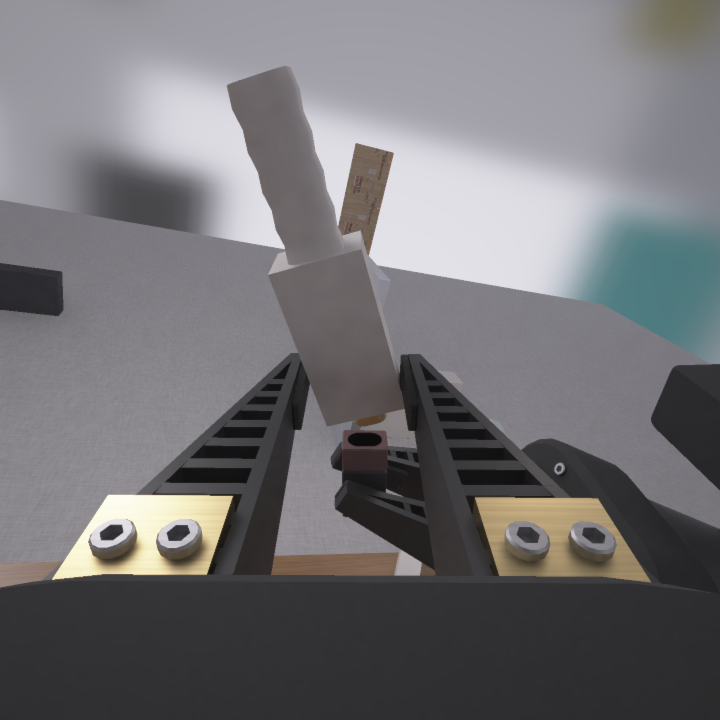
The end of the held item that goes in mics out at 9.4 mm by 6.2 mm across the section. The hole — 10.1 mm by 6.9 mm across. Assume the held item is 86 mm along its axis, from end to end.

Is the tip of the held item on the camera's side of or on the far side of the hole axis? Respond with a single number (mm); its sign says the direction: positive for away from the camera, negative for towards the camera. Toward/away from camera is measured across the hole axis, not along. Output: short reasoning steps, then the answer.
Tip at (371, 418), hole at (364, 439)
Gap along the axis ≈ 8.8 mm
Pushed straight in, it lands at (370, 443)
Its miss has a component of 4.3 px towards the camera
Scale that way ≈ 2.07 px/mm
Offset = 4.3 / 2.07 = 2.1 mm
So: -2.1

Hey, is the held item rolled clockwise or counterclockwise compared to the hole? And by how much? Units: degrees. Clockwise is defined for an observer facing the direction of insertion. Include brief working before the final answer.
Across its tip, its midline runs from (356, 422) to (386, 415)
Matched to the hole, that would run from (356, 422) to (386, 415)
So it's rolled about 0°
So: 0 degrees

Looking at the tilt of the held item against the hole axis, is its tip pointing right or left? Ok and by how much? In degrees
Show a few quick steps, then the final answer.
Tip at (371, 418)
50 mm back along its center line: (316, 250)
If it were straight, that would be at (376, 239)
The difference has a component of 59.4 px left
At about 4.29 px/mm, that's 59.4 / 4.29 = 13.8 mm
Its rear end leans asin(13.8 / 50) = 16° that way, so its tip points right
So: right, 16 degrees

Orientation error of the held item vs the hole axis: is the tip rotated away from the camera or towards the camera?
away
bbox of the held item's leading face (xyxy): [356, 410, 386, 426]
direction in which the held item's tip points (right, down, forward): [0.27, 0.84, 0.48]
